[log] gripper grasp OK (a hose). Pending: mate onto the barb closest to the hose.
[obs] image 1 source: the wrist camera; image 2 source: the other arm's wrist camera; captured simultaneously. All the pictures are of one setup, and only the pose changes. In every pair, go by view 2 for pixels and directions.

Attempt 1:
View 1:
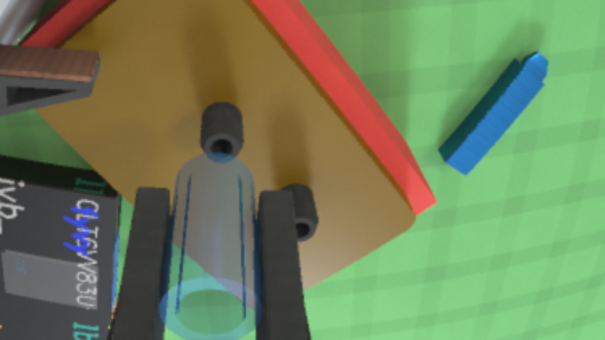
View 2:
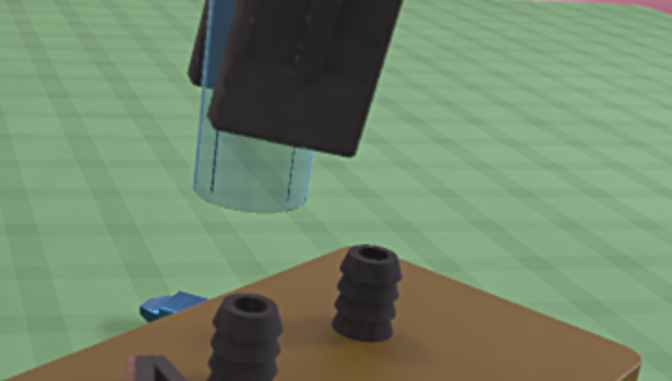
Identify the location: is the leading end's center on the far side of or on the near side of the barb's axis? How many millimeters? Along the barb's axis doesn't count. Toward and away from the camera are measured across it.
near side, 1.7 mm
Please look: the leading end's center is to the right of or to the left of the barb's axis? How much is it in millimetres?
left, 1.7 mm
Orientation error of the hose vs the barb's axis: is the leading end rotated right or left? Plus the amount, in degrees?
0°
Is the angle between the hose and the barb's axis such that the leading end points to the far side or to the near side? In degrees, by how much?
0°
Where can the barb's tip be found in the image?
(250, 304)
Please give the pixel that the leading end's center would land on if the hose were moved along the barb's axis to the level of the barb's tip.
(236, 308)

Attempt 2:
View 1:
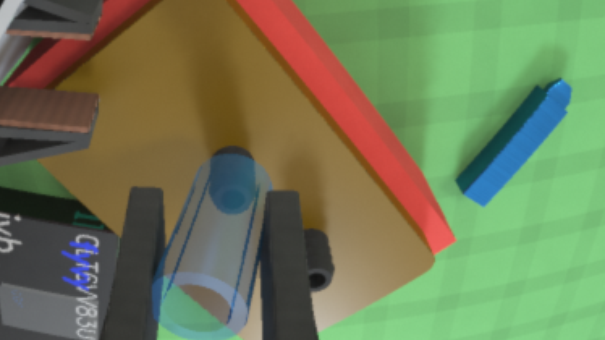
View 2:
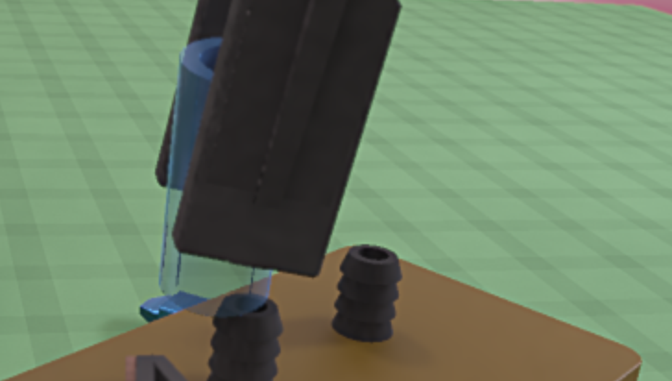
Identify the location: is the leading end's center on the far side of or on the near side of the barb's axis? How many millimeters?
near side, 1.2 mm
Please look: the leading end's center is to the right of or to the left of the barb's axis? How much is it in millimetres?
left, 5.2 mm
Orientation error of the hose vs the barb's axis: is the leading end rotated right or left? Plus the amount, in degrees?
left, 1°
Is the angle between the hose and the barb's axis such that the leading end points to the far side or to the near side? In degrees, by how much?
far side, 10°
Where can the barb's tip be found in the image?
(250, 304)
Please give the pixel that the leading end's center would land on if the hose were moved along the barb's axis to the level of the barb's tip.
(211, 304)
